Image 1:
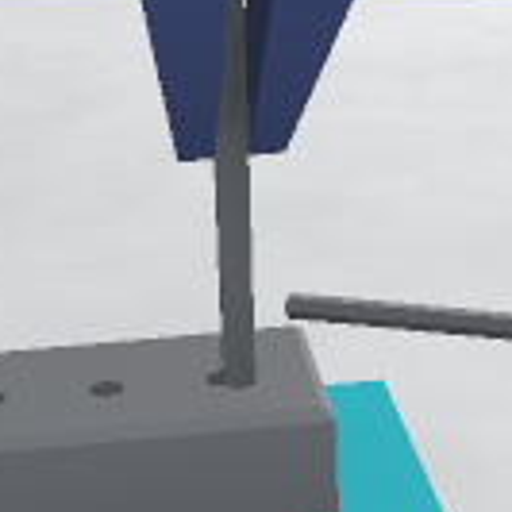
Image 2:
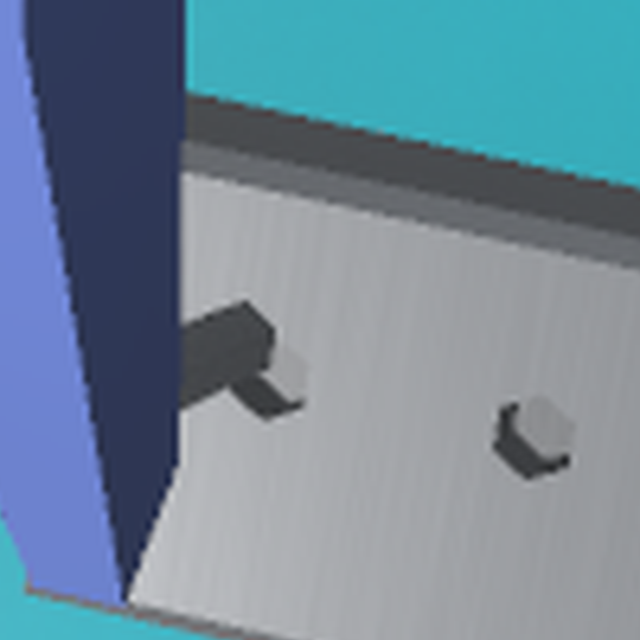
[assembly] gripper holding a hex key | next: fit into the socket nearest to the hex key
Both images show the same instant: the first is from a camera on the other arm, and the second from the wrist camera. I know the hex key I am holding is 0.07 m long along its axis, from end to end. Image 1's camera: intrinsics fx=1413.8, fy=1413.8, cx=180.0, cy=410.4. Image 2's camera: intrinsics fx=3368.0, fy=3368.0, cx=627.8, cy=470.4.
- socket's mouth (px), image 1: x=223, y=378
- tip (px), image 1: x=239, y=381
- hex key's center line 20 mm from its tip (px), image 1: x=234, y=252
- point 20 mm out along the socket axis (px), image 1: x=215, y=247
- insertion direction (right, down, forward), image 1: [0.07, 0.89, 0.46]
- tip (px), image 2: x=240, y=340
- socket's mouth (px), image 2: x=269, y=378
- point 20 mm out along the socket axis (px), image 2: x=168, y=446
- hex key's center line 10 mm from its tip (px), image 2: x=190, y=362
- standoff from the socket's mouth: 0.3 mm
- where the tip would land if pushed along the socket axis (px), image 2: x=242, y=339
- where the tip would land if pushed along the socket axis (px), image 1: x=239, y=383
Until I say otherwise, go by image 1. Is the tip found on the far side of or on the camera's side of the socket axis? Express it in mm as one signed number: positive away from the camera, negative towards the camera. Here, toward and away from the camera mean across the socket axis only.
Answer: -1.9
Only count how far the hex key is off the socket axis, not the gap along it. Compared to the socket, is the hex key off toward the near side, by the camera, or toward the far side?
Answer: Toward the near side, 1.9 mm.
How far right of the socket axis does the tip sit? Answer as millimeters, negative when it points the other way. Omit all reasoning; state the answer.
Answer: +2.2
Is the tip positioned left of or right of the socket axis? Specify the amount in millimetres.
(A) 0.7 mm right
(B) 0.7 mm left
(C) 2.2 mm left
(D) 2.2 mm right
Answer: D
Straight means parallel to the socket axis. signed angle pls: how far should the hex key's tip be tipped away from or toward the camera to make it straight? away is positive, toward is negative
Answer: -3°
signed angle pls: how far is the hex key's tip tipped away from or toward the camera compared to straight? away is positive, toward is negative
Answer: +3°
